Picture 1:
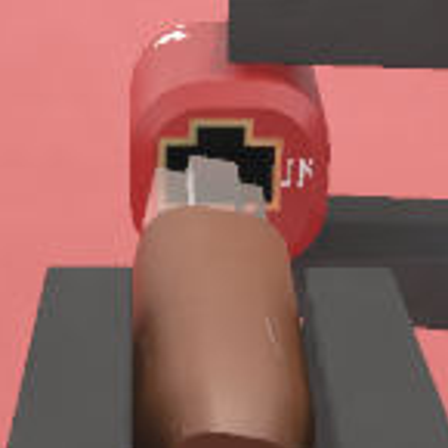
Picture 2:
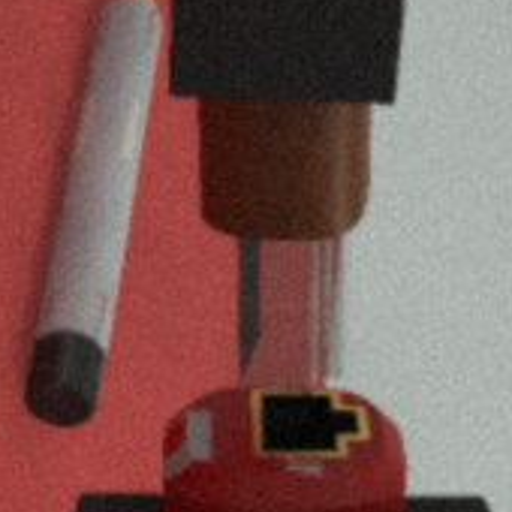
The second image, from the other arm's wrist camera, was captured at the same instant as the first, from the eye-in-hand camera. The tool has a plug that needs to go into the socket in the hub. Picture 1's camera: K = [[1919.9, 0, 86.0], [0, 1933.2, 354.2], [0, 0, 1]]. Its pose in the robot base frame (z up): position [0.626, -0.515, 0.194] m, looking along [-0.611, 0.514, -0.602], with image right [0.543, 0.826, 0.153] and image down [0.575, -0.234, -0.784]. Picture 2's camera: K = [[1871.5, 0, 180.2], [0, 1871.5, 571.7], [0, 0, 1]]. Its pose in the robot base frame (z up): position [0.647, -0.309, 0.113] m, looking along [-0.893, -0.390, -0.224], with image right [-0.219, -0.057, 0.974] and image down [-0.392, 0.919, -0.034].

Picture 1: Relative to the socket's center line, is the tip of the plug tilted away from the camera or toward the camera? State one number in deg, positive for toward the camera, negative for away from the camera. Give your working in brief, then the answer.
If it were straight, the plug would be seen about 24° from end-on
It's seen about 26° from end-on
Its rear end leans 26 - 24 = 2° away from the camera, so its tip points toward the camera
So: 2
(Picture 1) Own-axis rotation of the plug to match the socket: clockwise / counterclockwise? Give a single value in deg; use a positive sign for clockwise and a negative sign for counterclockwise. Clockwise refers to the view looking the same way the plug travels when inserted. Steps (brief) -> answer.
Across its tip, its midline runs from [149, 194] to [254, 213]
Matched to the socket, that would run from [148, 203] to [256, 203]
So it's rolled about 11° clockwise
So: -11
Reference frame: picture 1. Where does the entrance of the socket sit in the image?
[219, 174]
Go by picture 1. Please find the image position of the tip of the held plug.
[202, 203]
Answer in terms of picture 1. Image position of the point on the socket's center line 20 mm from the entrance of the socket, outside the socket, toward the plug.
[227, 254]
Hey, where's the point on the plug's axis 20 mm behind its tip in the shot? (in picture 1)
[210, 293]
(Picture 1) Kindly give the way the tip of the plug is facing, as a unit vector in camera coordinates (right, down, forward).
[0.01, -0.51, 0.86]
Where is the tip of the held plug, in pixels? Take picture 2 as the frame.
[285, 363]
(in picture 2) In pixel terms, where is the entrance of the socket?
[297, 422]
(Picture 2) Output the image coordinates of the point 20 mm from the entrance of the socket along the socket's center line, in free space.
[306, 218]
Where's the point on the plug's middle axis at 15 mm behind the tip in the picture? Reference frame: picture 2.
[285, 210]
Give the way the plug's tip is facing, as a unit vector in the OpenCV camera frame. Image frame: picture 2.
[0.03, 0.85, 0.53]
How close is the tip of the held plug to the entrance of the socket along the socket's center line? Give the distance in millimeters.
5.0 mm
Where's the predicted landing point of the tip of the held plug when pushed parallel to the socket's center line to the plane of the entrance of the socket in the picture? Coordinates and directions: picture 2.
[283, 412]
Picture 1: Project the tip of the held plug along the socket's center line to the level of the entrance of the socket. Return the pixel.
[200, 184]
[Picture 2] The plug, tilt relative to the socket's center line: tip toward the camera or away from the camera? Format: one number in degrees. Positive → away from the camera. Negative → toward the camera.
1
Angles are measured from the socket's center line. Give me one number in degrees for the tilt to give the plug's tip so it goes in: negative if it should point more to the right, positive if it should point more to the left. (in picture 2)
+2°
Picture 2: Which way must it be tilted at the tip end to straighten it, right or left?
left
